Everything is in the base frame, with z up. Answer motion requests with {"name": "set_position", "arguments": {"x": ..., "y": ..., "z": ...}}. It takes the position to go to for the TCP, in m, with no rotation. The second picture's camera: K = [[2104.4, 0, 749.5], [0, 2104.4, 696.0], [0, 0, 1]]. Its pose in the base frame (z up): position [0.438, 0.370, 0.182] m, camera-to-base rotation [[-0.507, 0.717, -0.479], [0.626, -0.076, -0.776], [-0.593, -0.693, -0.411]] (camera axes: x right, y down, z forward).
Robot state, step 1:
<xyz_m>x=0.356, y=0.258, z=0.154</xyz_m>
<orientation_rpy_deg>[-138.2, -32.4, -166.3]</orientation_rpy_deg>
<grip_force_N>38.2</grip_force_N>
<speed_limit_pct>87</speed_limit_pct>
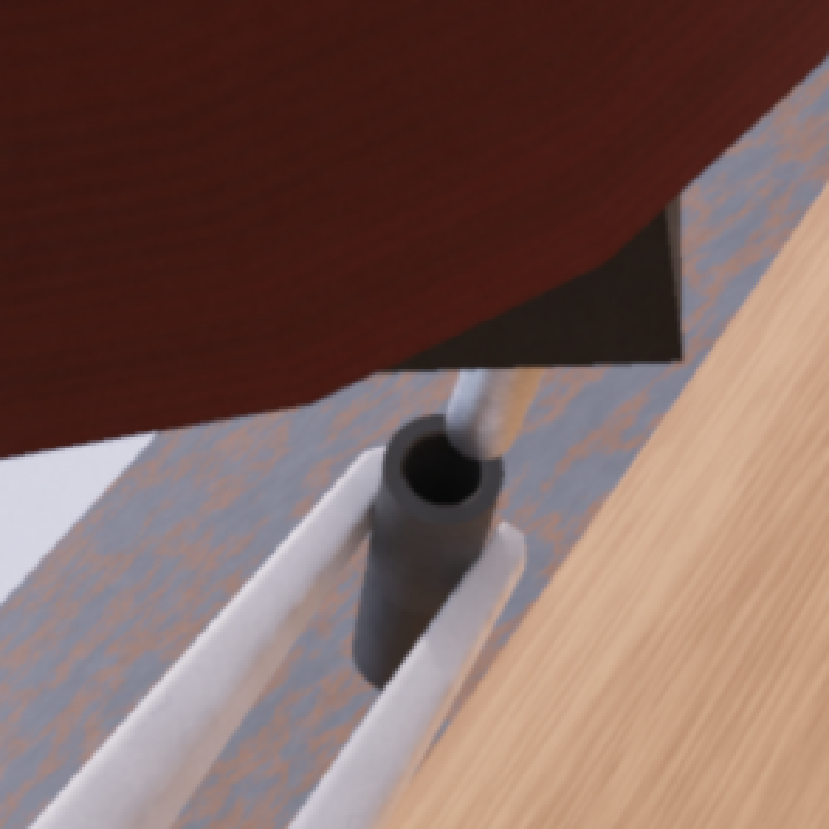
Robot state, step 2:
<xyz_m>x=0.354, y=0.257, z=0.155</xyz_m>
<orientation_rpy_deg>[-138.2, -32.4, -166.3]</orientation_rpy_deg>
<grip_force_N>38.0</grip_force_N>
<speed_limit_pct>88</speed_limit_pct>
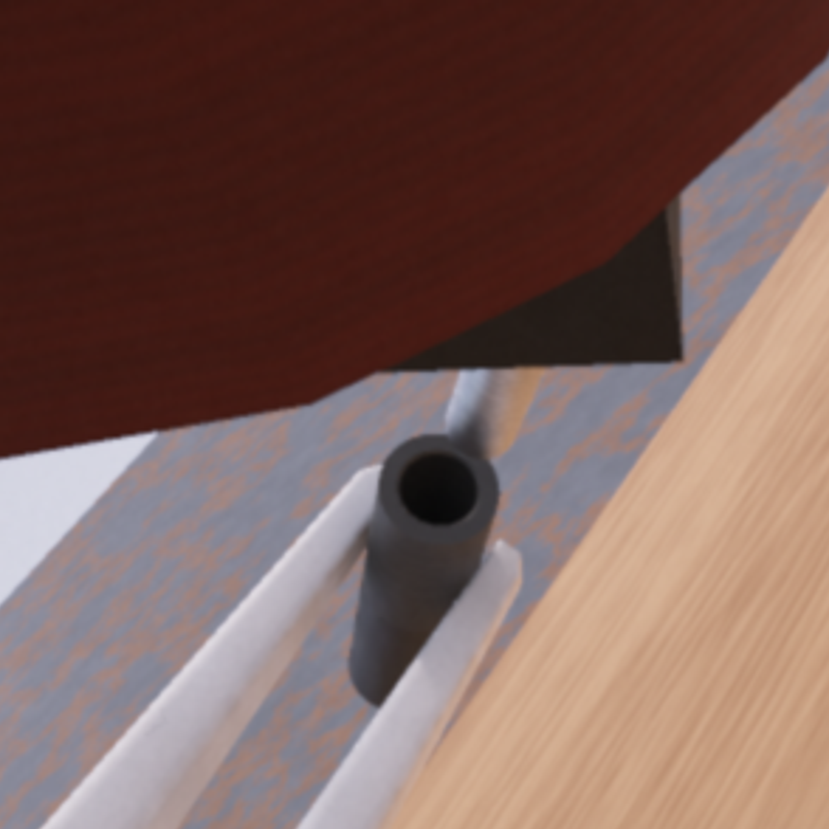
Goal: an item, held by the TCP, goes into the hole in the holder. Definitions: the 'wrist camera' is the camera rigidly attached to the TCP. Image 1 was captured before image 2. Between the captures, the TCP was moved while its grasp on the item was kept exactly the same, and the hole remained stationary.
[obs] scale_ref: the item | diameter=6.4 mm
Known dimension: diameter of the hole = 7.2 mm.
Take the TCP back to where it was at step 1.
{"name": "set_position", "arguments": {"x": 0.356, "y": 0.258, "z": 0.154}}
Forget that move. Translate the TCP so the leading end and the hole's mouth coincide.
{"name": "set_position", "arguments": {"x": 0.358, "y": 0.251, "z": 0.152}}
